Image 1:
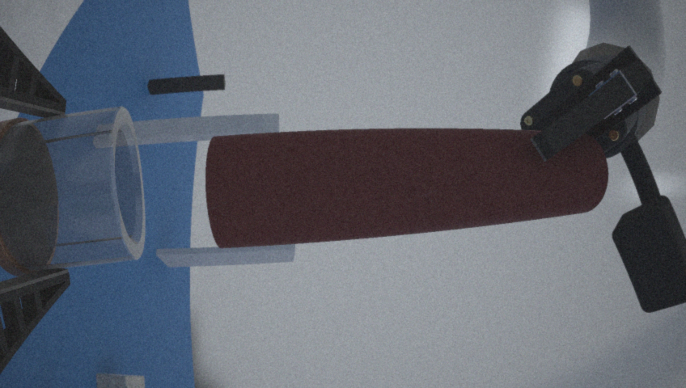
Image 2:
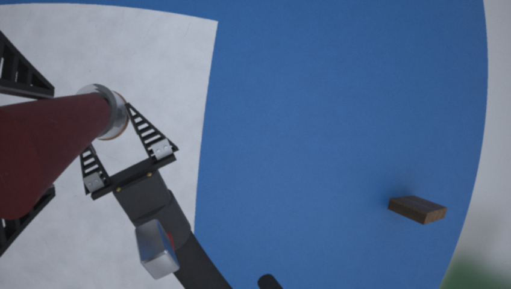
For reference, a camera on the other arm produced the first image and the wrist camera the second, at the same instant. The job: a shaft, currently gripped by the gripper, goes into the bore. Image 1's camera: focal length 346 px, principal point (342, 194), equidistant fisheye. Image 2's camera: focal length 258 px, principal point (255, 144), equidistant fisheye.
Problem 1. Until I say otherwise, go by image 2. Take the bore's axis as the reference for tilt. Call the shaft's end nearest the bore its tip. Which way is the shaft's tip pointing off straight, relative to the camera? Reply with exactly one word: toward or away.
away

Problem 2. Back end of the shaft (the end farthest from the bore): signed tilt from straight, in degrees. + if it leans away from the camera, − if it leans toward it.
-10.8°

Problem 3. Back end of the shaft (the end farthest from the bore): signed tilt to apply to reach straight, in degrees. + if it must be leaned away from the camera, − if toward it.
10.8°

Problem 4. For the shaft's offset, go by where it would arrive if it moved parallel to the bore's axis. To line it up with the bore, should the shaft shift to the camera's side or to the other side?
the other side

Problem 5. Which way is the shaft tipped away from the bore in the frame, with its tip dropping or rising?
rising

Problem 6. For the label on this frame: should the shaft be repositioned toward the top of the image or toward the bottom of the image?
Top

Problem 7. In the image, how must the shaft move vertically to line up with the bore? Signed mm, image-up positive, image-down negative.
+3.3 mm

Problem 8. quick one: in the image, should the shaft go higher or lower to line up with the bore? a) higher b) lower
a
